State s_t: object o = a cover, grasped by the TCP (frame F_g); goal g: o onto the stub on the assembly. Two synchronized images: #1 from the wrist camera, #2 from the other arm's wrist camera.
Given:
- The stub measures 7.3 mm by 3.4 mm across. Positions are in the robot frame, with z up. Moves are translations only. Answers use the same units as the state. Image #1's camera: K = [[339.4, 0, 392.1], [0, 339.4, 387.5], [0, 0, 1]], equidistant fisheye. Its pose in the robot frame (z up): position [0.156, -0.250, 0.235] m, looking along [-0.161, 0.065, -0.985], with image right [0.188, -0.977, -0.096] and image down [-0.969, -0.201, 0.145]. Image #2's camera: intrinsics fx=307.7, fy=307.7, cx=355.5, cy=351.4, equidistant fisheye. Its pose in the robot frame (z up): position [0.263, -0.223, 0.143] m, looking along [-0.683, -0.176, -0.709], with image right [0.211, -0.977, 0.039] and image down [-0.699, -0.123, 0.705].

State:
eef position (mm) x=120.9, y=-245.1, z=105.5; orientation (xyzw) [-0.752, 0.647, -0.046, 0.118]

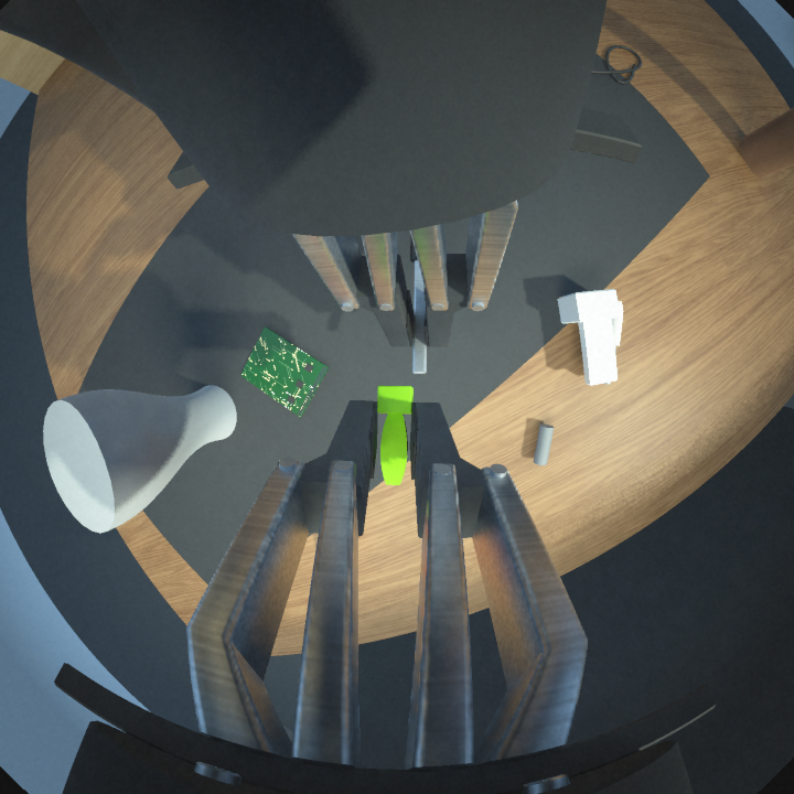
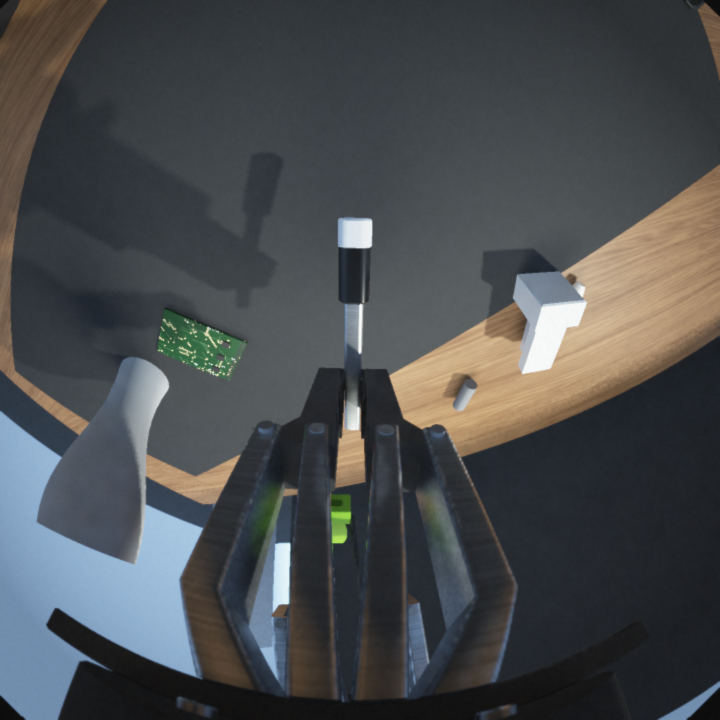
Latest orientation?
[-0.752, 0.647, -0.046, 0.118]
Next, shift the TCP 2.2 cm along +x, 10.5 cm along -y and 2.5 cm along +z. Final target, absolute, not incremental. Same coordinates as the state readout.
x=142.9, y=-350.1, z=130.5
